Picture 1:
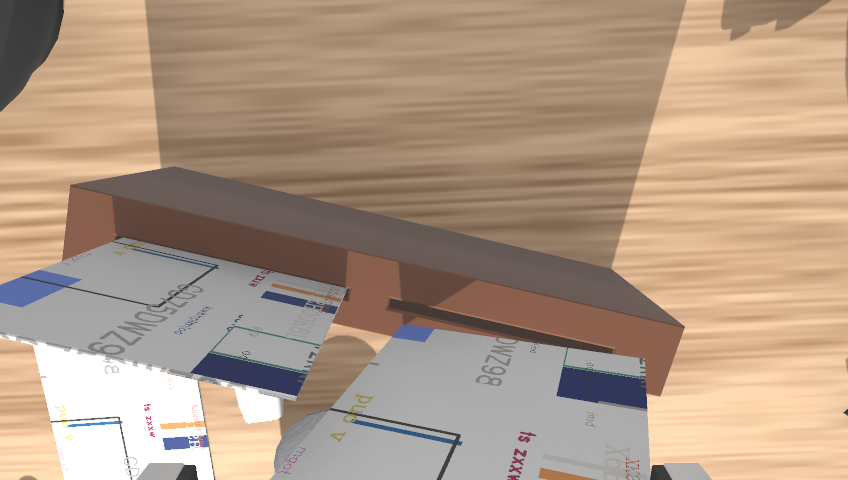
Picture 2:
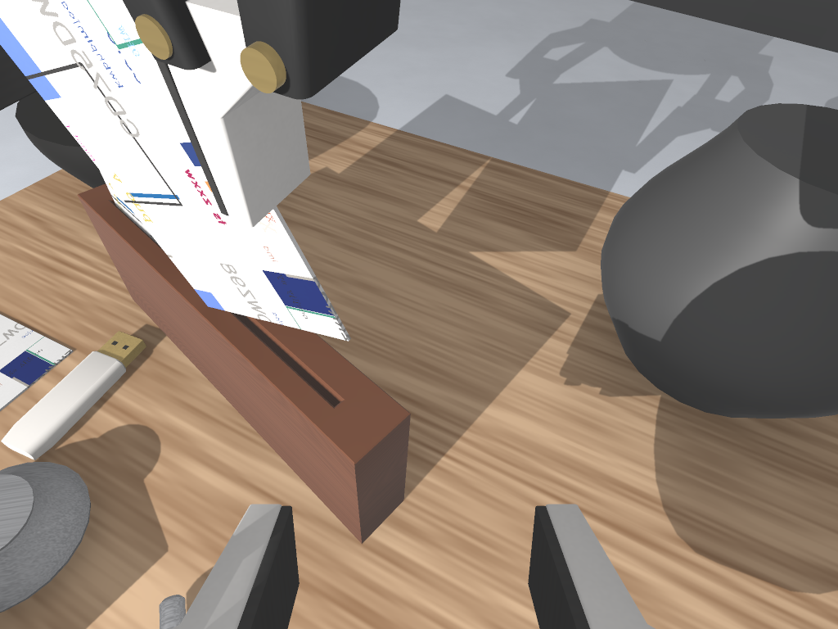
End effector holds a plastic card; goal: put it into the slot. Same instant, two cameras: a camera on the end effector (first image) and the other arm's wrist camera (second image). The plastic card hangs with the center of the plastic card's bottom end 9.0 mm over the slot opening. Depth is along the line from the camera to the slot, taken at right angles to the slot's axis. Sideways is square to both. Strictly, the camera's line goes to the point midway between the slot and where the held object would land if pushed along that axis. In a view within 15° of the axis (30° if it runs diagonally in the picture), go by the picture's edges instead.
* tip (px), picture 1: (515, 341)
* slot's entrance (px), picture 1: (501, 329)
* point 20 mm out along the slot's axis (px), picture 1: (515, 364)
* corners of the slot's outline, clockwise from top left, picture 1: (390, 298), (614, 349), (611, 358), (387, 308)
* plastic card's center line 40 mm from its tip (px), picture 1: (469, 455)
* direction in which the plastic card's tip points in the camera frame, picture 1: [0.33, -0.29, 0.90]
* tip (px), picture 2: (271, 321)
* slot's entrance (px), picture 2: (270, 341)
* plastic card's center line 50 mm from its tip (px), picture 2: (149, 144)
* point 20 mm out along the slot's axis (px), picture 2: (257, 289)
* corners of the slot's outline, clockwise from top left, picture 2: (211, 292), (218, 288), (341, 399), (334, 405)
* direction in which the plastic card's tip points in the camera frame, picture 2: [0.29, 0.71, 0.64]
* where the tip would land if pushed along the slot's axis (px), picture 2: (277, 343)
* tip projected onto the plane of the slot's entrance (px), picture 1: (509, 327)

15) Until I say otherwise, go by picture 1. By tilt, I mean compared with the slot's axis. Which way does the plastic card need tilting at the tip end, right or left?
Left

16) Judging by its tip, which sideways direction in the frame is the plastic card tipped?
Right

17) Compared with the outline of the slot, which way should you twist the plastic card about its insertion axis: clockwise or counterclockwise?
Twist it clockwise.

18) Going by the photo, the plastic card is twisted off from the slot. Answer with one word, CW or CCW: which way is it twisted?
CCW
